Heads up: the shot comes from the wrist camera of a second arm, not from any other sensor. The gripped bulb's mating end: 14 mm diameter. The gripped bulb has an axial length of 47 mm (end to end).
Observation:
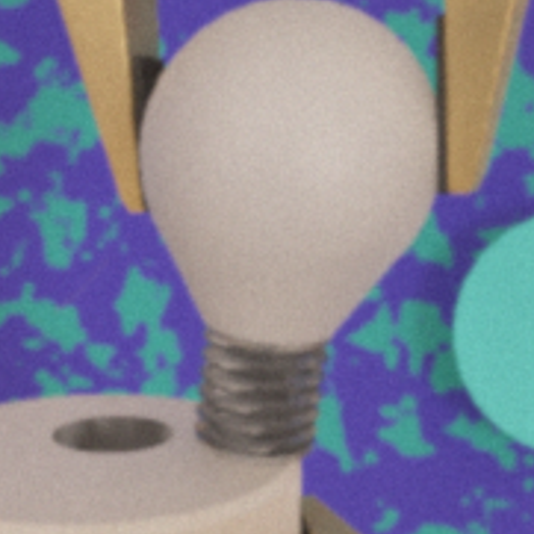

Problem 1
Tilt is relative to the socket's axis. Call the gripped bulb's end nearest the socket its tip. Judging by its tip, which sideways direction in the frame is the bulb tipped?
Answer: Left

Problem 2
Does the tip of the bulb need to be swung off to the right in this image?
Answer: Yes.

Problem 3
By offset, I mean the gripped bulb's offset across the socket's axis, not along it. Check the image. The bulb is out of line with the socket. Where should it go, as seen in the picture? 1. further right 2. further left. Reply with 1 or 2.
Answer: 2

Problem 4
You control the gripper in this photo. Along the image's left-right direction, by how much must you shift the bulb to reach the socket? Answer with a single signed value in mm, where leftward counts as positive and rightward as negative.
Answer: +16 mm

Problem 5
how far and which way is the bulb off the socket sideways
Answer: 16 mm right

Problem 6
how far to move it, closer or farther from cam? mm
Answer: farther, 6 mm

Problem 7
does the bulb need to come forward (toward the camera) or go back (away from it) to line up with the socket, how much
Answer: back, 6 mm

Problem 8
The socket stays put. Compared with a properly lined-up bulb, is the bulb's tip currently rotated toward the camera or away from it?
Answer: The tip is rotated 6° away from the camera.

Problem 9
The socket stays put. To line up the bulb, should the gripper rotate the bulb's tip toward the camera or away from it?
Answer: Rotate the tip 6° toward the camera.

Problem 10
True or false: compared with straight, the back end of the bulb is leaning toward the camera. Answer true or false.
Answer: true
